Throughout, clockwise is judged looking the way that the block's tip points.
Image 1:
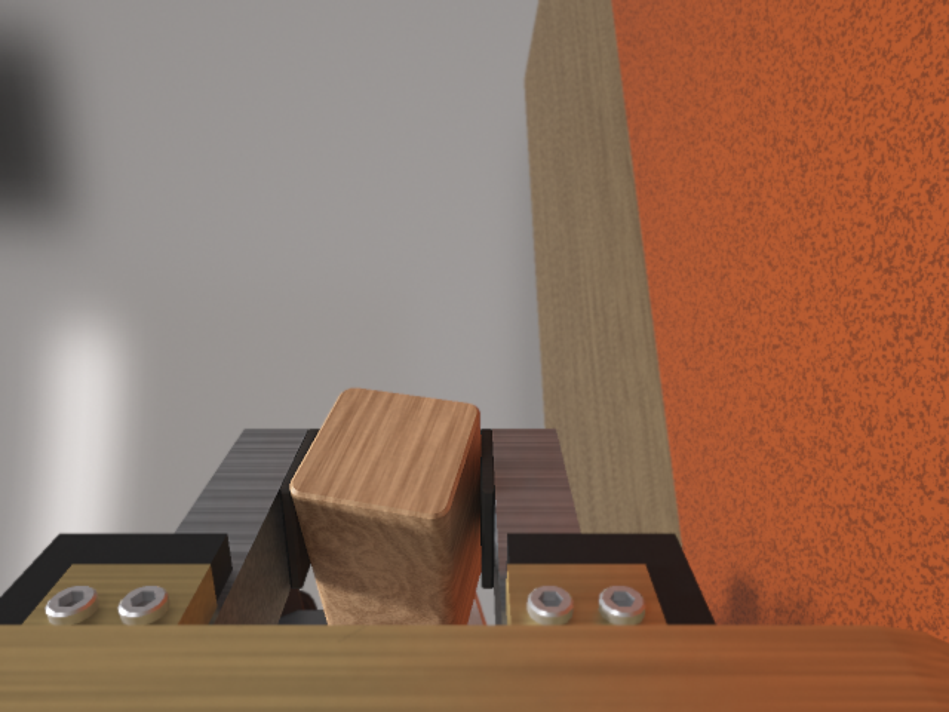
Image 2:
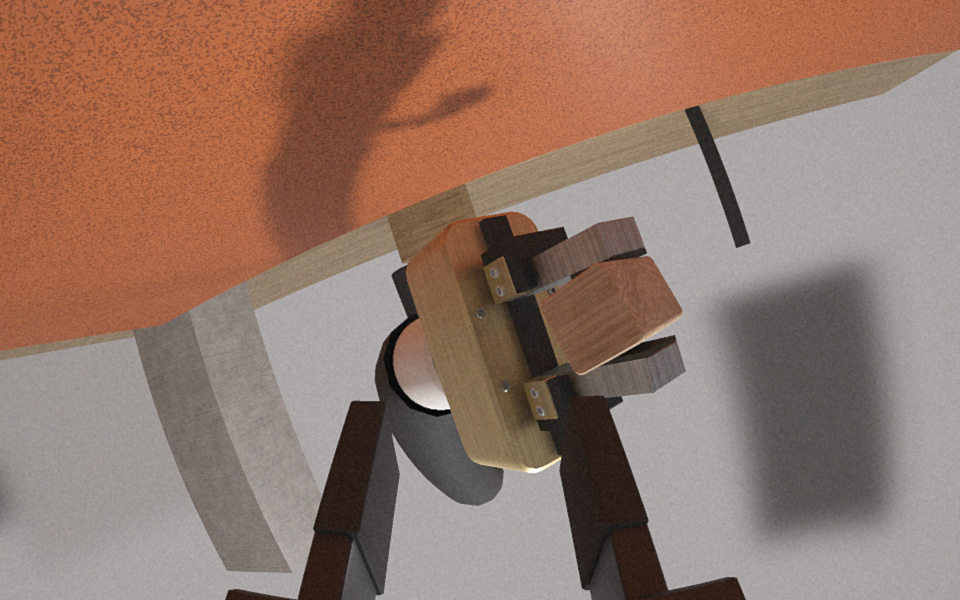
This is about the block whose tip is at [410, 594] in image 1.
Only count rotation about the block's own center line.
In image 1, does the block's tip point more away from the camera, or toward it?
Away
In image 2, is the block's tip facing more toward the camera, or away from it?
Toward
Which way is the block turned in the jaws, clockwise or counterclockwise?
Clockwise
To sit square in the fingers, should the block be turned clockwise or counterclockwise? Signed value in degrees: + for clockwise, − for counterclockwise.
-13
